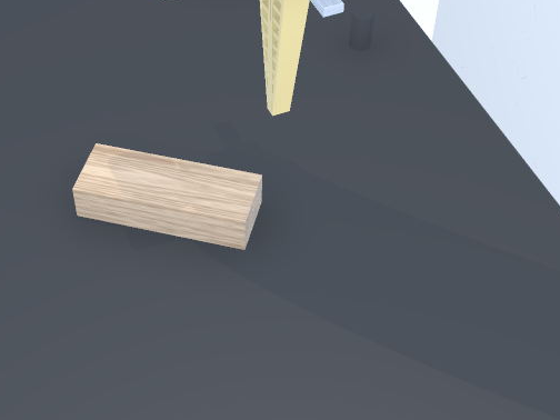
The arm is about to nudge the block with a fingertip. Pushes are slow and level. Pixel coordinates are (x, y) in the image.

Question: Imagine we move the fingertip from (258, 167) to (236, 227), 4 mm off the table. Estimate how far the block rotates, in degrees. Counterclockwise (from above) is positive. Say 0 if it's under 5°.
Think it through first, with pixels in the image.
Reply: In the image, it goes mostly down.
The center of mass is at (168, 195). Projected to the push's height, it's at (169, 204).
The push's line passes right of the center of mass.
Pushing down, right of the center of mass, turns it clockwise.
Answer: -28
